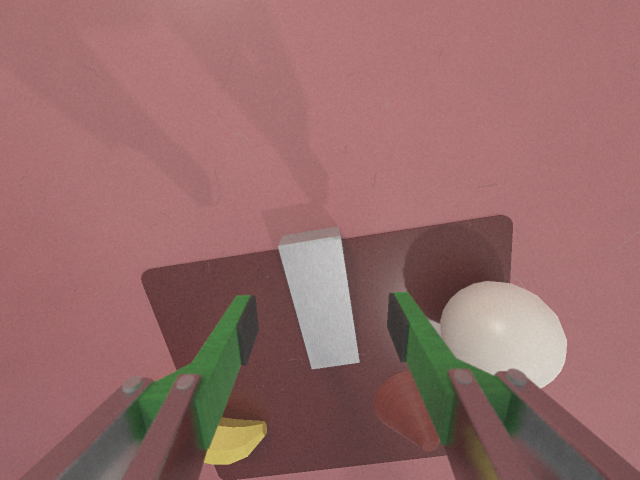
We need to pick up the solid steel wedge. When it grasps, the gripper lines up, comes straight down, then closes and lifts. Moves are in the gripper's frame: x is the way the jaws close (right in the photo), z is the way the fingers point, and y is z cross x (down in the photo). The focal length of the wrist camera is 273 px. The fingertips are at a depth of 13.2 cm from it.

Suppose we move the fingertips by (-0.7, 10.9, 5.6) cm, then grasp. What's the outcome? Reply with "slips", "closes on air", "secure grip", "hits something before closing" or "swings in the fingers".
closes on air

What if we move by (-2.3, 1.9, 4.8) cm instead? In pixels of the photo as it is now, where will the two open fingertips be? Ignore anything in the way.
(241, 298) and (334, 296)

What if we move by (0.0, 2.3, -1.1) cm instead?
(256, 368) and (390, 365)

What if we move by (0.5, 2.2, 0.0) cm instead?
(270, 350) and (394, 347)

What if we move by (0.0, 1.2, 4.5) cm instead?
(273, 291) and (370, 289)
